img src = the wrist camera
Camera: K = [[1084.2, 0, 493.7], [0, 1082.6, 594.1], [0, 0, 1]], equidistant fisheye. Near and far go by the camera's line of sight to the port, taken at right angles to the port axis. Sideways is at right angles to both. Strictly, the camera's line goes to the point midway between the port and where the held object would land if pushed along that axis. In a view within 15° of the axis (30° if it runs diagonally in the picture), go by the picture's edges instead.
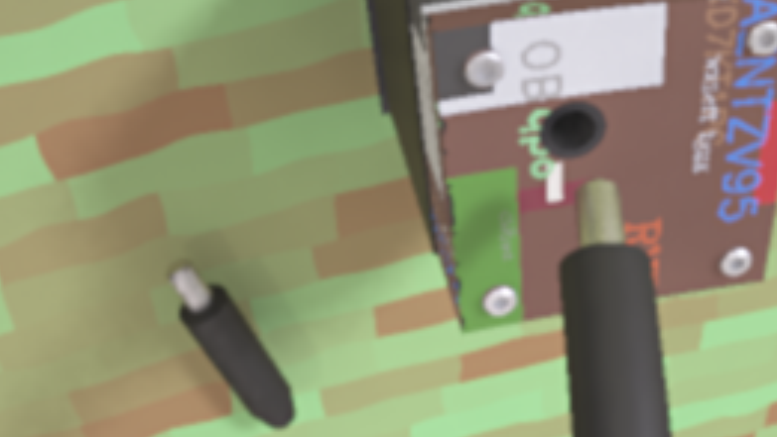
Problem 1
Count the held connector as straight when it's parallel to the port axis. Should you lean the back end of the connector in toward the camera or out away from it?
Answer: toward
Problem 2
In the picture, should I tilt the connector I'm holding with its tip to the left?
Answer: Yes
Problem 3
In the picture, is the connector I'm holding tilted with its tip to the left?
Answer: No
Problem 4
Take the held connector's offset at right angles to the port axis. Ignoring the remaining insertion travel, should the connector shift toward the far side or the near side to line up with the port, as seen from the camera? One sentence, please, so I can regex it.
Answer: It should shift toward the near side.
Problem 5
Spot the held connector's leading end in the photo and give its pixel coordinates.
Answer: (596,188)
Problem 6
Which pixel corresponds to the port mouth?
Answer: (572,130)
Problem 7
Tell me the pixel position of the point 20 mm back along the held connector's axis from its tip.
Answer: (612,336)
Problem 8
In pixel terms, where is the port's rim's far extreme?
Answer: (581,147)
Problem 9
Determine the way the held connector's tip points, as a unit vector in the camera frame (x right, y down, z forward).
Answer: [-0.05, -0.97, 0.24]
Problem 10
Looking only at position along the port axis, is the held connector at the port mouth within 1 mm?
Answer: no
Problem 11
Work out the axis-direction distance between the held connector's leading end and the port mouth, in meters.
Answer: 0.009
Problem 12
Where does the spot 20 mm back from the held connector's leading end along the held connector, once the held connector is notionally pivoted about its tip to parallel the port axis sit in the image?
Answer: (651,295)
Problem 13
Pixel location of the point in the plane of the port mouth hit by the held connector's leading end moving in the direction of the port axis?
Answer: (576,148)
